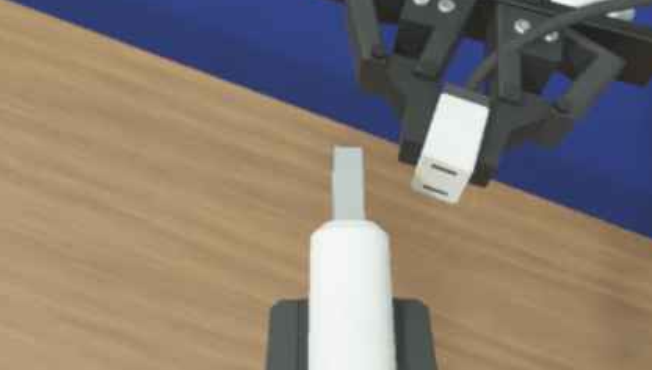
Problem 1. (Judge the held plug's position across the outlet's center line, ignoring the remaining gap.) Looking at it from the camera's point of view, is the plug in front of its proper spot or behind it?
front
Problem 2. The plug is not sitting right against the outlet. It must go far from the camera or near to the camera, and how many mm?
Far from the camera, by 16 mm.
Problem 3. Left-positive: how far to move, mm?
-24 mm
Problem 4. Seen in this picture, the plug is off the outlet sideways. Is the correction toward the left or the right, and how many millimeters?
Toward the right, 24 mm
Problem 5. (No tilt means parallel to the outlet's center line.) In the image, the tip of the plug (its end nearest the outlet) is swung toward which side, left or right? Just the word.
left
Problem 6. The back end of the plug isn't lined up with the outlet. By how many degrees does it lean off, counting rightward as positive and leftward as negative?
+21.3°
